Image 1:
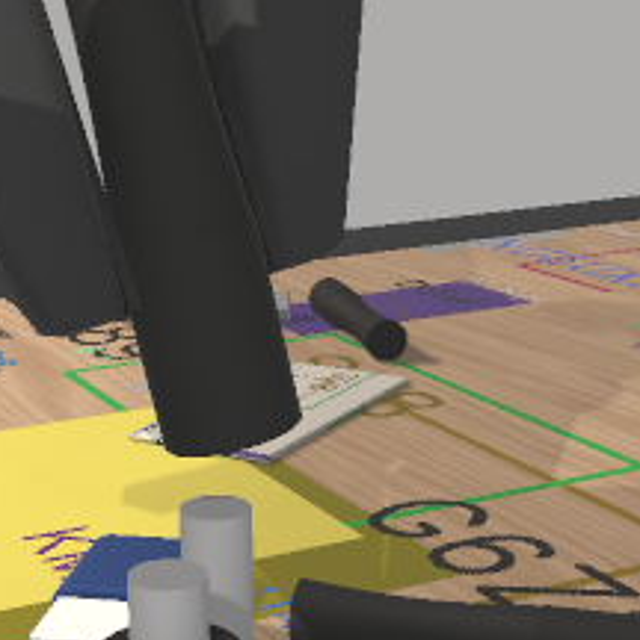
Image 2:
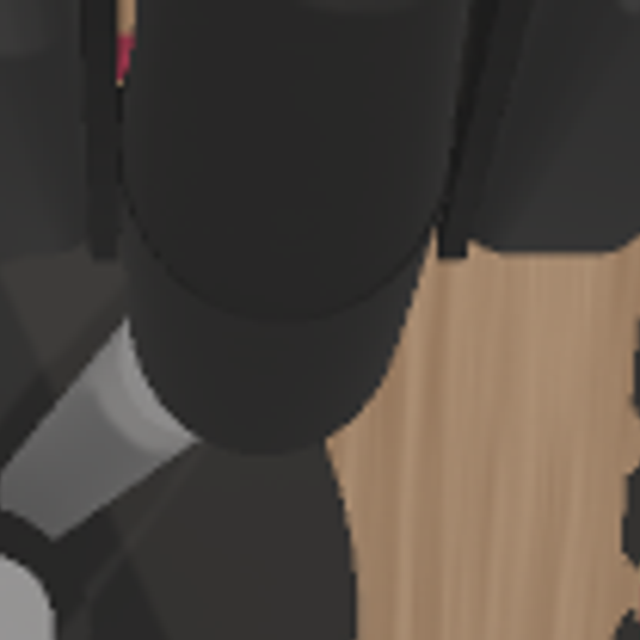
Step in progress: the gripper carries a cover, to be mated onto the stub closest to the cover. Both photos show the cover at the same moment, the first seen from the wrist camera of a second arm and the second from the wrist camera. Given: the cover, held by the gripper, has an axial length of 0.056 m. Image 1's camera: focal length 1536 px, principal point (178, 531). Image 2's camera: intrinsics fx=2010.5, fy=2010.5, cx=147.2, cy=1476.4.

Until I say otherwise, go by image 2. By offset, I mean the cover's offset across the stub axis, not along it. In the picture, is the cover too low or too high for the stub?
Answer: It's too high in the picture.
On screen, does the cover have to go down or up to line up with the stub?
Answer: Down
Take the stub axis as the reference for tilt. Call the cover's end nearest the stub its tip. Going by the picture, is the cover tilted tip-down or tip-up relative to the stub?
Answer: tip-down
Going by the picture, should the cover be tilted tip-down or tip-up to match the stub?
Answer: tip-up
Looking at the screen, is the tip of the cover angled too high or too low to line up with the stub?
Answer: Too low
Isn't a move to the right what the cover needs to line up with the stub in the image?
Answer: No
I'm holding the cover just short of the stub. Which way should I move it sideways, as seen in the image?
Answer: Left.
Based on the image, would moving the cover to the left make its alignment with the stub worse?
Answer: No
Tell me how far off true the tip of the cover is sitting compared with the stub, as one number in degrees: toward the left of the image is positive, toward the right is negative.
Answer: -10.0°
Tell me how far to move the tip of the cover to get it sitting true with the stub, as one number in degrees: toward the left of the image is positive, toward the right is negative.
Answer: 10.0°
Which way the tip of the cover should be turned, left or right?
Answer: It should be turned to the left.
